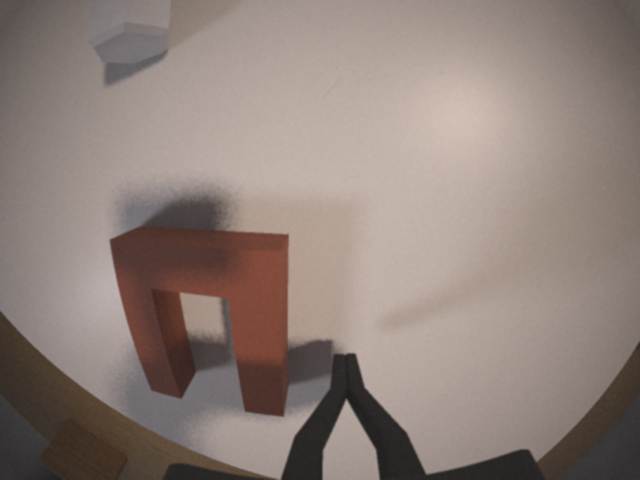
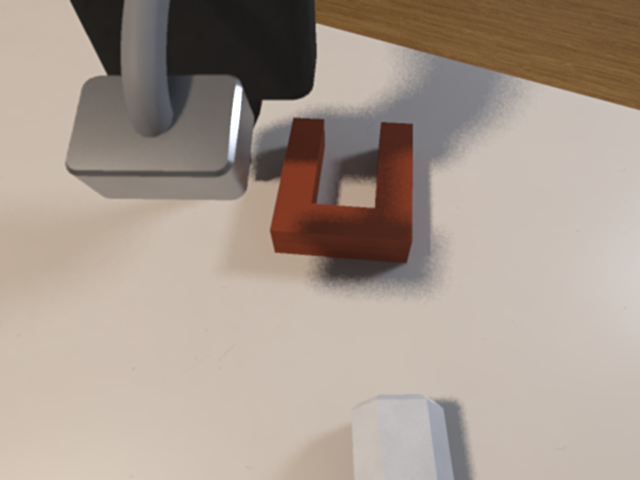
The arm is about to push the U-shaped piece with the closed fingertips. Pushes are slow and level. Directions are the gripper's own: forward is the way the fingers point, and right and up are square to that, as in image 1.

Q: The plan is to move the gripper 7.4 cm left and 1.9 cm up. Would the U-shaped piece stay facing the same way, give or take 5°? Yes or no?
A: Yes

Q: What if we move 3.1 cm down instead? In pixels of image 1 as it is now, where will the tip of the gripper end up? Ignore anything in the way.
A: (341, 400)

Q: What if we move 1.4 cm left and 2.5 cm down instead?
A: (317, 393)

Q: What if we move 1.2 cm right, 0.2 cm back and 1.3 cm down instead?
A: (366, 381)

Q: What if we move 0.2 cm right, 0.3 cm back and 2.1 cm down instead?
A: (346, 393)
